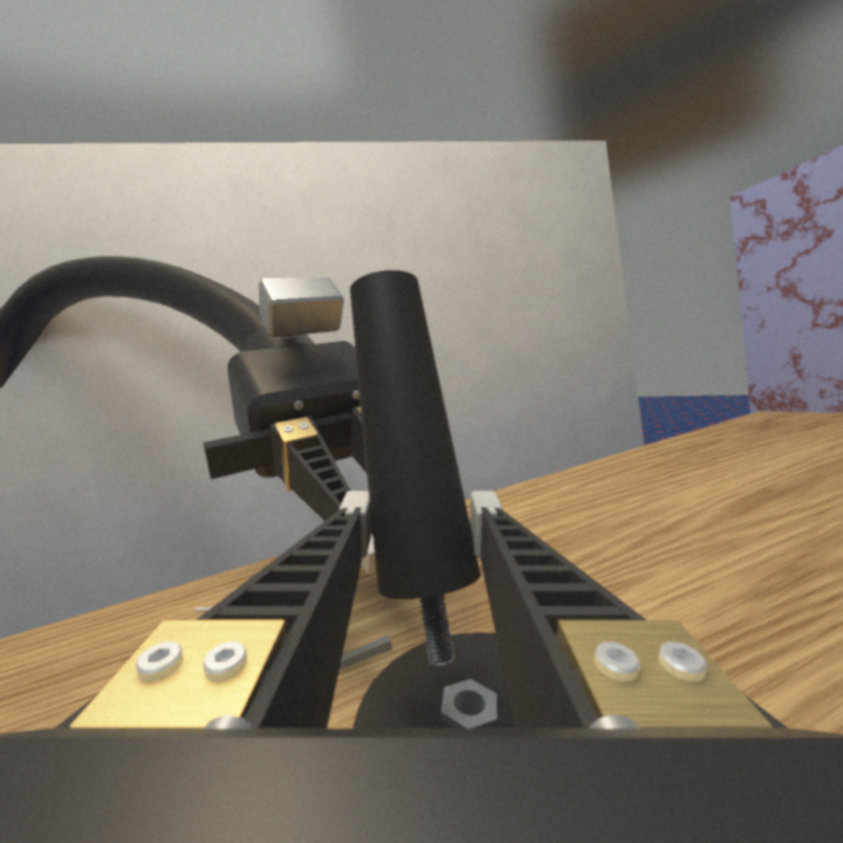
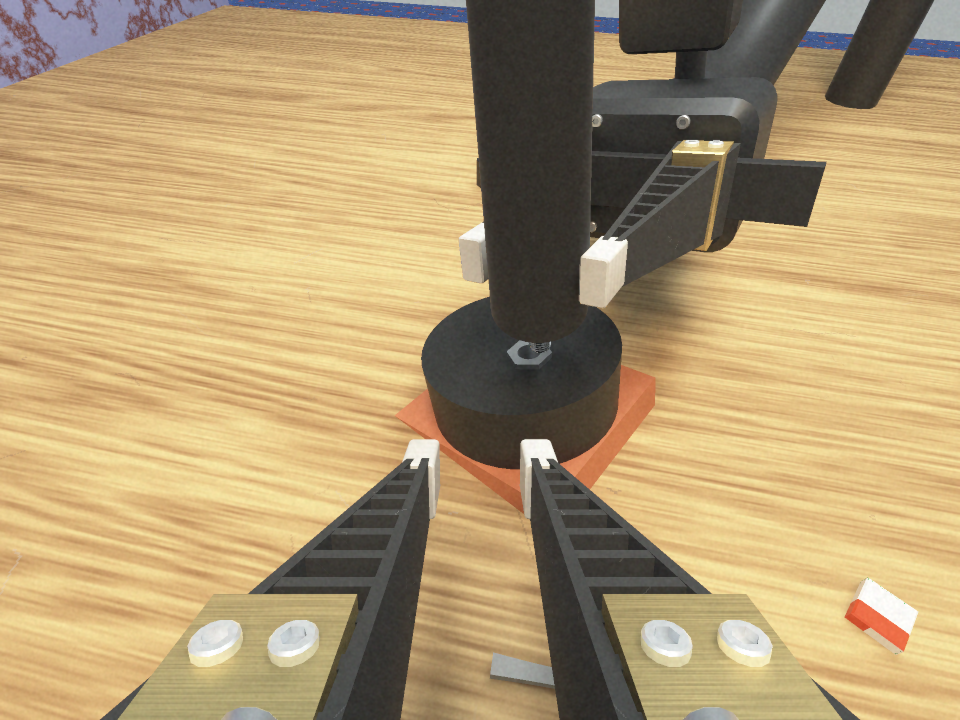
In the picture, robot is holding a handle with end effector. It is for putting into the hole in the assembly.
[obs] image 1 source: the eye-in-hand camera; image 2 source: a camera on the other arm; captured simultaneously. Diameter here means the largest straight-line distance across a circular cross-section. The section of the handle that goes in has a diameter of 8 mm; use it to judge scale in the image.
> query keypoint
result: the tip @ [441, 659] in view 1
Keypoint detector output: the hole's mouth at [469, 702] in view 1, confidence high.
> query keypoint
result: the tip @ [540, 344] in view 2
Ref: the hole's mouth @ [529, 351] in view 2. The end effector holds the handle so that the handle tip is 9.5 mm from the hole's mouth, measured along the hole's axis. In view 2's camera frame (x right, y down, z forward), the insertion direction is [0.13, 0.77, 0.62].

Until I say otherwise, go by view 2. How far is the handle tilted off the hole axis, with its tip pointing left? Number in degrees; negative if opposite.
1

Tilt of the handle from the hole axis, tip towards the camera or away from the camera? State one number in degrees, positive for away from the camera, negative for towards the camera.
17

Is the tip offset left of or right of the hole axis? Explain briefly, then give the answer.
Tip at [540, 344], hole at [529, 351]
Gap along the axis ≈ 9.5 mm
Pushed straight in, it lands at [541, 364]
Its miss has a component of 11.3 px right
Scale that way ≈ 2.61 px/mm
Offset = 11.3 / 2.61 = 4.3 mm
Answer: Right

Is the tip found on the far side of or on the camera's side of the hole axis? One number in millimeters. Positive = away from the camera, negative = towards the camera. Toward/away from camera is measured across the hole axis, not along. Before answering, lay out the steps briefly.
View 2: tip at [540, 344], hole at [529, 351]
View 1: tip at [441, 659], hole at [469, 702]
Let g be the gap along the axis, d the offset away from view 2's camera, and s the offset to the right in view 2
s ≈ 4.3 mm
In view 2 it looks 2.3 mm out along the axis: 0.79 g + 0.62 d - 0.01 s = 2.3
In view 1 it looks 9.8 mm out along the axis: 0.74 g - 0.54 d - 0.4 s = 9.8
Solving: g = 9.5 mm, d = -8.3 mm
Answer: -8.3
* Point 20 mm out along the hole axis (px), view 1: [470, 639]
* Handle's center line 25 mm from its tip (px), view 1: [428, 574]
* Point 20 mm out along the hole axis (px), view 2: [525, 309]
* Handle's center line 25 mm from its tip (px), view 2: [538, 299]
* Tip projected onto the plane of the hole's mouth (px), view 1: [441, 688]

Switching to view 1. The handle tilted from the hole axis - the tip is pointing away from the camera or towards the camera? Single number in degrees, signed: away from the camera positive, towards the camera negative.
-14

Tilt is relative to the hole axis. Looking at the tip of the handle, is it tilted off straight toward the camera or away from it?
Toward

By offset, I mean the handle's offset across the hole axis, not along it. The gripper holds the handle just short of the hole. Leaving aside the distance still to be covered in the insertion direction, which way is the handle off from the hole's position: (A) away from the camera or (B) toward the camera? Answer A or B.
A
